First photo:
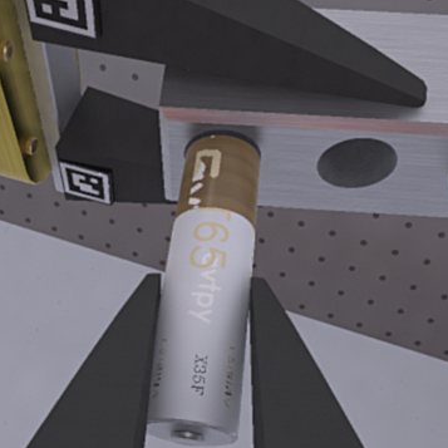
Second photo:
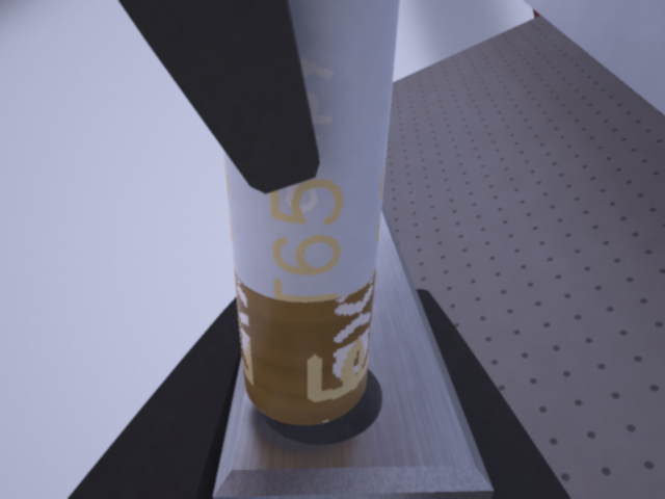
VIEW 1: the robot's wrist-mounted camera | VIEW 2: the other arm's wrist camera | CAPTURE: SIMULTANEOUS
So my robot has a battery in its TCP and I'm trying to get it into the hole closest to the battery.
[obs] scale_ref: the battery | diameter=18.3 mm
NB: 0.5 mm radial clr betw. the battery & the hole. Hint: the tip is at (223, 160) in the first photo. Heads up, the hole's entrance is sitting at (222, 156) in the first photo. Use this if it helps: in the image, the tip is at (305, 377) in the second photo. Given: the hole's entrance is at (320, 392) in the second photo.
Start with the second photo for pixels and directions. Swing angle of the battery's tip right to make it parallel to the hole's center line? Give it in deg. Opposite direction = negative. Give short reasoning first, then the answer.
Tip at (305, 377)
30 mm back along its center line: (305, 193)
If it were straight, that would be at (305, 188)
The difference has a component of 0.8 px right
At about 8.28 px/mm, that's 0.8 / 8.28 = 0.1 mm
Its tail end leans asin(0.1 / 30) = 0° that way
So: 0

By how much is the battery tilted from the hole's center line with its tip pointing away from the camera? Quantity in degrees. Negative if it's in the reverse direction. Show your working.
If it were straight, the battery would be seen about 48° from end-on
It's seen about 45° from end-on
Its tail end leans 48 - 45 = 3° towards the camera, so its tip points away from the camera
So: 3
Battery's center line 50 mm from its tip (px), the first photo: (198, 356)
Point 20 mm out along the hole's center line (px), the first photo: (218, 223)
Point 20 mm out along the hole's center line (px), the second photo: (321, 281)
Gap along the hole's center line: 3.0 mm
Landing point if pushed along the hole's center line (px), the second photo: (306, 392)
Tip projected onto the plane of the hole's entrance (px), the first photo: (223, 150)
